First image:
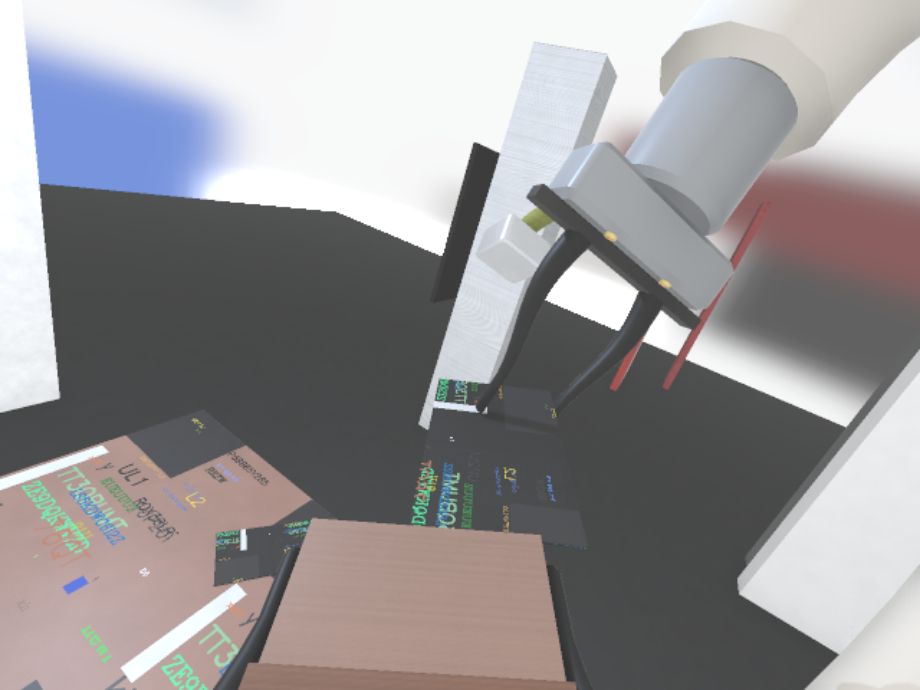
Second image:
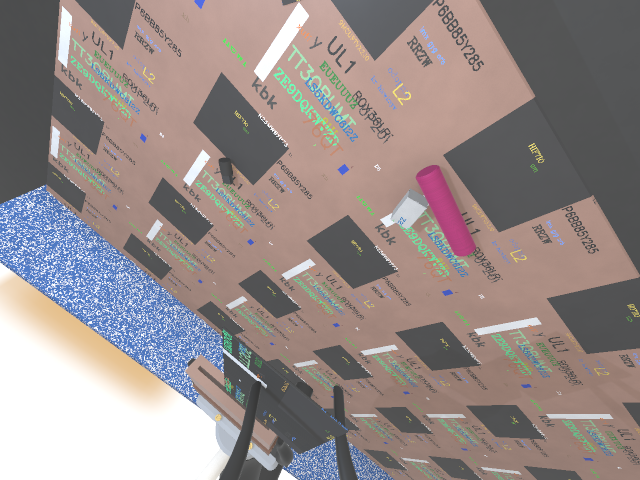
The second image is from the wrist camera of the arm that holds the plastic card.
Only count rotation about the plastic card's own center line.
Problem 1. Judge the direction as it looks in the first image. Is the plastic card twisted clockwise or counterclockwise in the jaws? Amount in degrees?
32 deg counterclockwise
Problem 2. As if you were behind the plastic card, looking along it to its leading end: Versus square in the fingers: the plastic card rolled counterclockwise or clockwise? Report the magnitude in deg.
32 deg clockwise
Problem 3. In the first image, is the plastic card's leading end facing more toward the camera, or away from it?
Toward
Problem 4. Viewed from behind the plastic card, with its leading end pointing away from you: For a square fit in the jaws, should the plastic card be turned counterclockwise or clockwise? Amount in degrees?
32 deg counterclockwise
